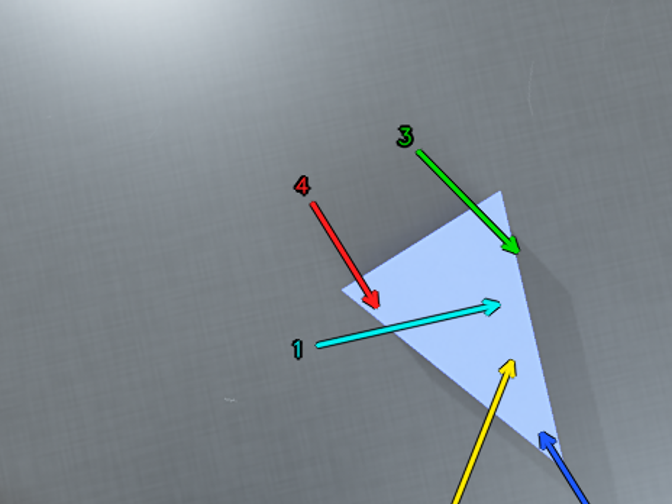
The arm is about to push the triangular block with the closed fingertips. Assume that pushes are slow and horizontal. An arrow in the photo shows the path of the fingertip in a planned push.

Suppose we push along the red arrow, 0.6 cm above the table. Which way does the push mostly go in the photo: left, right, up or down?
down

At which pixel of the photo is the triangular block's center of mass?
(464, 310)

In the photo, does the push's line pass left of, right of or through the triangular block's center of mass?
Left of it

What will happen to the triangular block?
It slides, and turns counterclockwise by about 30° (seen from above).
